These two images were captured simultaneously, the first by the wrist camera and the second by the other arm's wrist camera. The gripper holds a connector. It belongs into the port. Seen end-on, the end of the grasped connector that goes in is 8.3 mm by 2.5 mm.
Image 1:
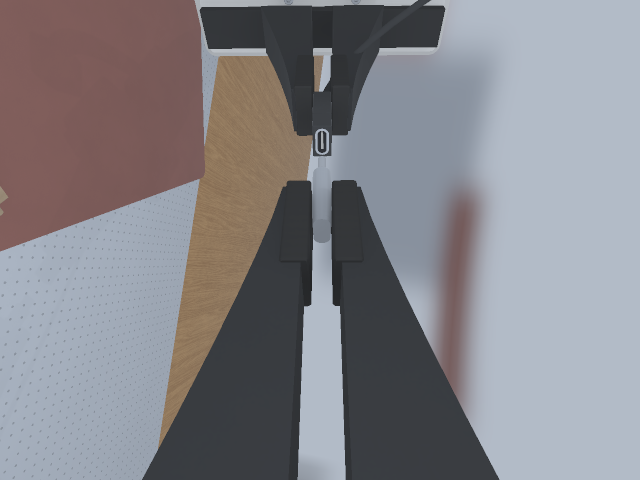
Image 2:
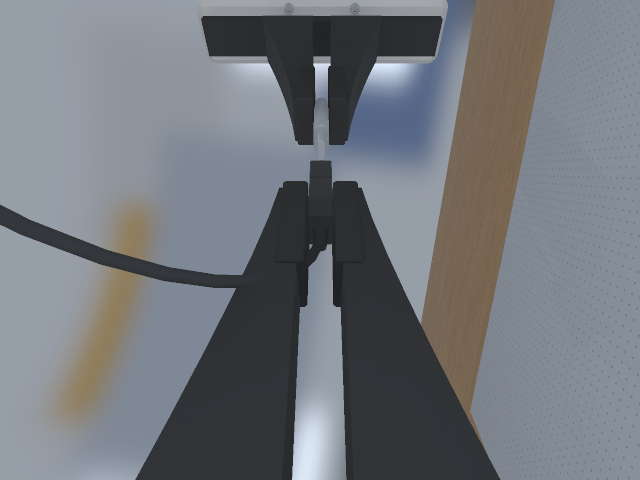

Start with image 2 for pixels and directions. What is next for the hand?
It's lined up and straight, so push it straight in.
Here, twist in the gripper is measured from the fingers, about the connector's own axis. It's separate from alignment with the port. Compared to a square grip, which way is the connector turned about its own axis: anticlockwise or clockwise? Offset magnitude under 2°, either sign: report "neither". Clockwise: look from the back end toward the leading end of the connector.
neither
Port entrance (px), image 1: [322, 142]
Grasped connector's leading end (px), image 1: [322, 166]
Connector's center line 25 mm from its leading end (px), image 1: [321, 222]
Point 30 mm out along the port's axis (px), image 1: [321, 201]
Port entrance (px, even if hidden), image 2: [320, 175]
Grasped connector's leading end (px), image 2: [321, 151]
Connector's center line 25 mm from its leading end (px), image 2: [321, 113]
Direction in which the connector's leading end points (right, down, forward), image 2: [0.00, 0.74, -0.67]
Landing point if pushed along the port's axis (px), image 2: [320, 175]
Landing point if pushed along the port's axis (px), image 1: [322, 142]
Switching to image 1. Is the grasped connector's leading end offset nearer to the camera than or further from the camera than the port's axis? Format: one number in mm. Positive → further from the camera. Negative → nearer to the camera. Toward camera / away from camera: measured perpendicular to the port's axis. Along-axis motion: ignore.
0.0
